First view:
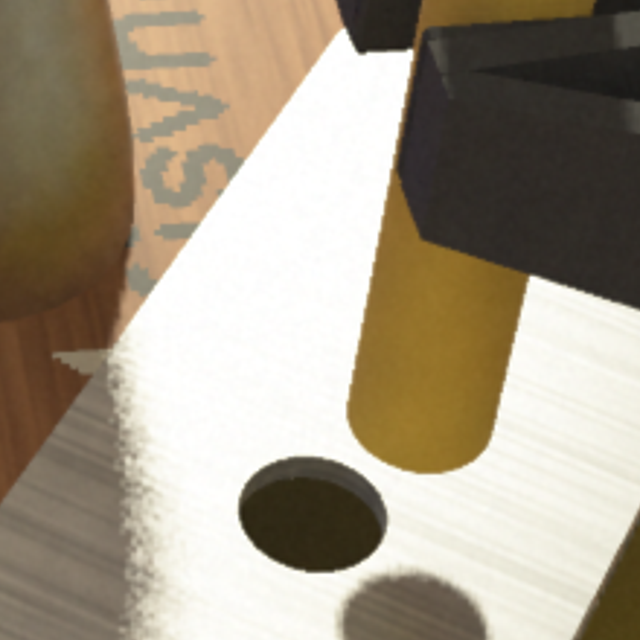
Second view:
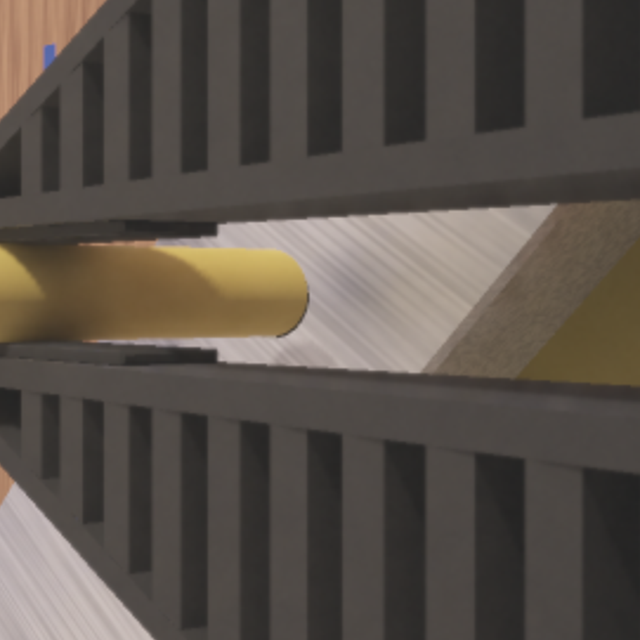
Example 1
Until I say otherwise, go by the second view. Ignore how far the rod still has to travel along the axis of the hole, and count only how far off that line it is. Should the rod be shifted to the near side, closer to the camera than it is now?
No
